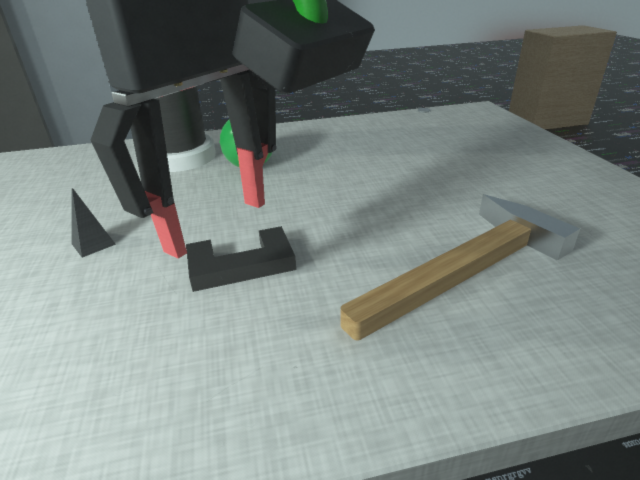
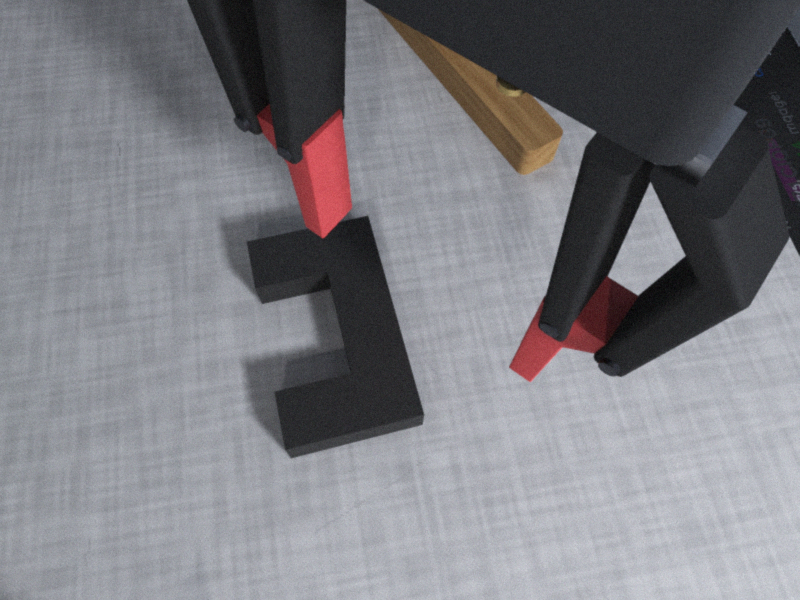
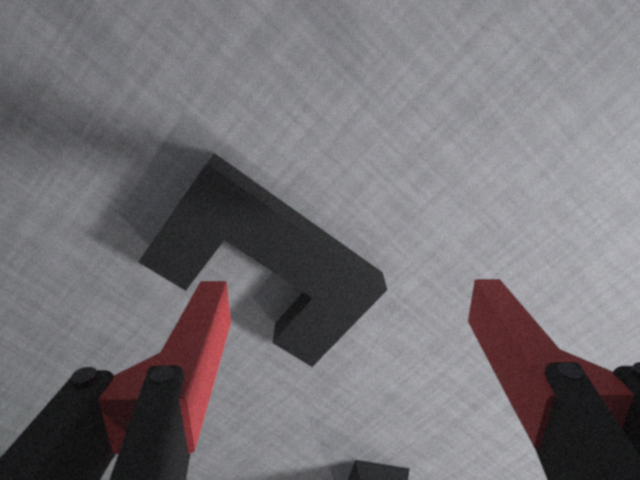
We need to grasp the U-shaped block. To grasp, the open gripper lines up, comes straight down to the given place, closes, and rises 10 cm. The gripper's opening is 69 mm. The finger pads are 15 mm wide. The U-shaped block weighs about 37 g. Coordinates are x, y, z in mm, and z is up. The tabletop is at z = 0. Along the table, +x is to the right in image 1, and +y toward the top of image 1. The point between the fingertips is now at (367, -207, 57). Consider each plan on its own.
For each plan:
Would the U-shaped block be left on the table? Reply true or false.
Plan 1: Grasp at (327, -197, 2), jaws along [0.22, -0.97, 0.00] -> true
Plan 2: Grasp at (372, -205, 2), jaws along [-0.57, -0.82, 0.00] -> true
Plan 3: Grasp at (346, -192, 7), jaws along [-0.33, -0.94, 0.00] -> false
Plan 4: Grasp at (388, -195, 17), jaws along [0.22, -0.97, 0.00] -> true
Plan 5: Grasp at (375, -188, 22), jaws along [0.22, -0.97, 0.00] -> true
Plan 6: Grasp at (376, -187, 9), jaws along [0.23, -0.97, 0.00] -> false
